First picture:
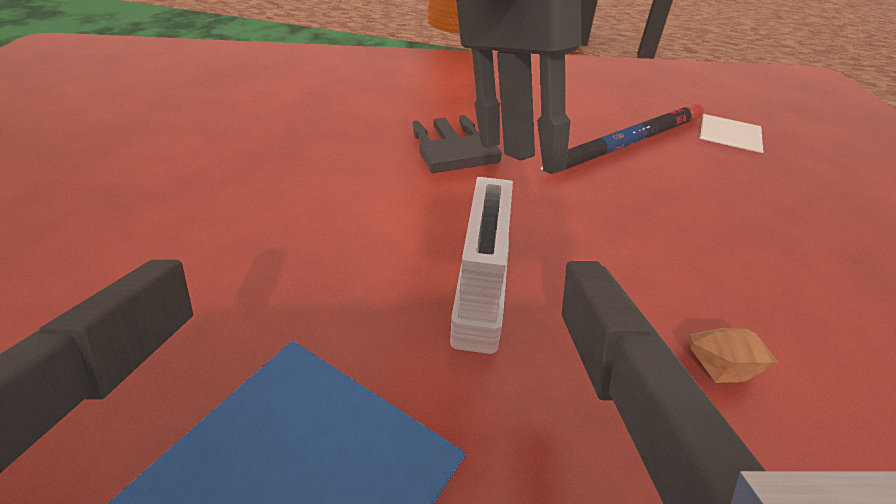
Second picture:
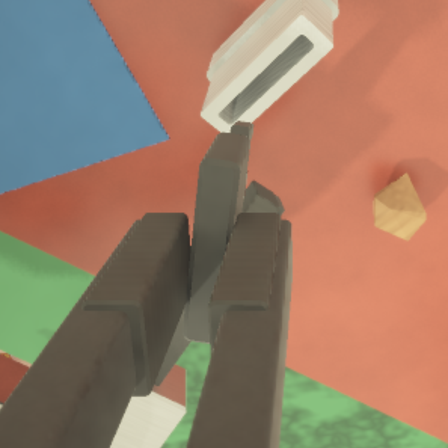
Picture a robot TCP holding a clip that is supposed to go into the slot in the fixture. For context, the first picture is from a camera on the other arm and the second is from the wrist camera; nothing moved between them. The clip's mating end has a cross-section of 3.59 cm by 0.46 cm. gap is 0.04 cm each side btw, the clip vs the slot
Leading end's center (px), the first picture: [519, 156]
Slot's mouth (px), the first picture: [490, 216]
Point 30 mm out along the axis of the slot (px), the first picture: [500, 132]
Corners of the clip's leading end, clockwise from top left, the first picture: [480, 145], [494, 141], [567, 169], [551, 174]
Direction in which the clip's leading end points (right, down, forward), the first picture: [0.12, 0.86, 0.49]
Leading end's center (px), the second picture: [237, 181]
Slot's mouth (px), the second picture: [264, 81]
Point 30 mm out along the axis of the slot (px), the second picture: [255, 135]
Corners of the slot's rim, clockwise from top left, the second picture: [216, 114], [302, 32], [315, 46], [230, 126]
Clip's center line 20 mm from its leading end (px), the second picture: [227, 208]
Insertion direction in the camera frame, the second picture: [0.00, -0.61, 0.79]
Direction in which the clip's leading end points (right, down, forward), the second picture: [0.00, -0.36, 0.93]
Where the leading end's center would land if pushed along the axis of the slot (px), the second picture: [248, 122]
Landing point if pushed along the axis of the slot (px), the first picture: [505, 245]
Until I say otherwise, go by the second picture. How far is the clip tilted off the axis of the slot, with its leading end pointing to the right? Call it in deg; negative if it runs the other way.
3
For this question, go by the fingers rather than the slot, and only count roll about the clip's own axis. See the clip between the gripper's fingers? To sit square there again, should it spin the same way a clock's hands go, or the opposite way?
It should spin the opposite way to a clock's hands, by 9°.
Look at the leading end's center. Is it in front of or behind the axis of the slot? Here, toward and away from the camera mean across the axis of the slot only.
Behind
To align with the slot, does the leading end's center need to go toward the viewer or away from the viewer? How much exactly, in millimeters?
14.3 mm toward
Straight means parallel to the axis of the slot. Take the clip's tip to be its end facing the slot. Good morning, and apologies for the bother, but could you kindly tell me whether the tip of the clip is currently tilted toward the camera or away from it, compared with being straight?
Away
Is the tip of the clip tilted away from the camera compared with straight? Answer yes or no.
yes
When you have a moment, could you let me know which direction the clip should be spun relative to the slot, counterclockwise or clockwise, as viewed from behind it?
Clockwise
